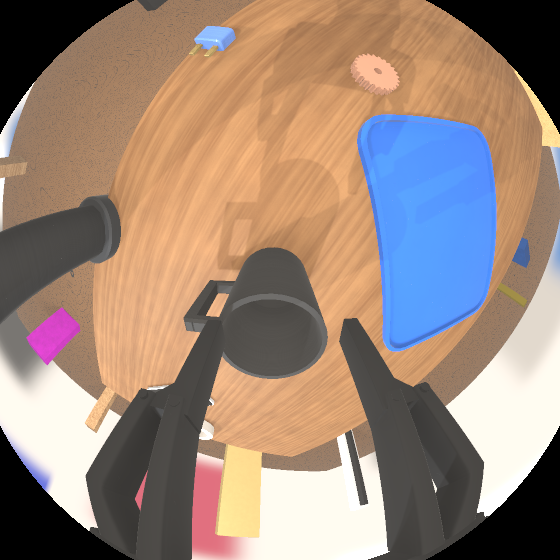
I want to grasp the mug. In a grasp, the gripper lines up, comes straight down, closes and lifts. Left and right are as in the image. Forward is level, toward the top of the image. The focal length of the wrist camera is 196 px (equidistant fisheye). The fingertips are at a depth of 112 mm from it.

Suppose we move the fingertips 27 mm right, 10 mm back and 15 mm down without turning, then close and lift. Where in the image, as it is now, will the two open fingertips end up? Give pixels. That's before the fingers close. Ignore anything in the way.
(269, 331) and (367, 327)

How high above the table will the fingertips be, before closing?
91 mm

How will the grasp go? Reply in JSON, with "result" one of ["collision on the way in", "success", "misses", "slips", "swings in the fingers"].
{"result": "success"}
